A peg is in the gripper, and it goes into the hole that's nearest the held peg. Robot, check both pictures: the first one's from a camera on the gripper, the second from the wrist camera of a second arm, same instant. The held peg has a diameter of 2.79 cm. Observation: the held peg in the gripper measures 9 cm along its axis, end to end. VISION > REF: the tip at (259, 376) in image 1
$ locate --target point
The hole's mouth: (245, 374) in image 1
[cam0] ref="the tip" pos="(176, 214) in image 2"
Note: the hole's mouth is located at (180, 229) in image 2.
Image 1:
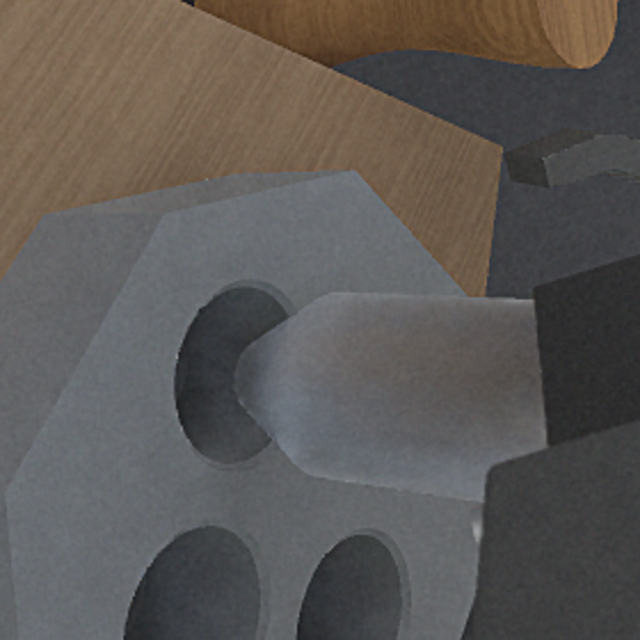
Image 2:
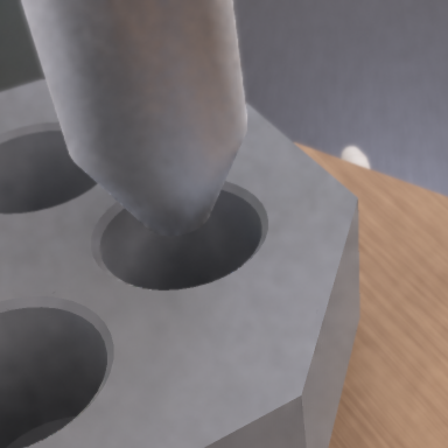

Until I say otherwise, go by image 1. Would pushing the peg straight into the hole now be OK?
Yes. It's lined up and straight, so push it straight in.
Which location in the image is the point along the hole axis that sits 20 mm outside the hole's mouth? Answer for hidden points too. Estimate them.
(335, 382)
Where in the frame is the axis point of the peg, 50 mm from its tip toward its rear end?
(511, 399)
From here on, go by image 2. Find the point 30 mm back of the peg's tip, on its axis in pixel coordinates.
(141, 51)
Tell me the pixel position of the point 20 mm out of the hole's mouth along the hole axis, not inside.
(159, 130)
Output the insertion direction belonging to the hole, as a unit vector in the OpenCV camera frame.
[0.03, 0.73, 0.69]
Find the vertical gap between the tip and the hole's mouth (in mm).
3.3 mm
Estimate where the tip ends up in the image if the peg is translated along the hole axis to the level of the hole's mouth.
(180, 229)
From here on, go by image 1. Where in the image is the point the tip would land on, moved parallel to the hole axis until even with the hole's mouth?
(245, 374)
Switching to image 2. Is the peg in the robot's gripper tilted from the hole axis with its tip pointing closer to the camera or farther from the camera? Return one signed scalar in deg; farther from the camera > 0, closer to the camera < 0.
0.0
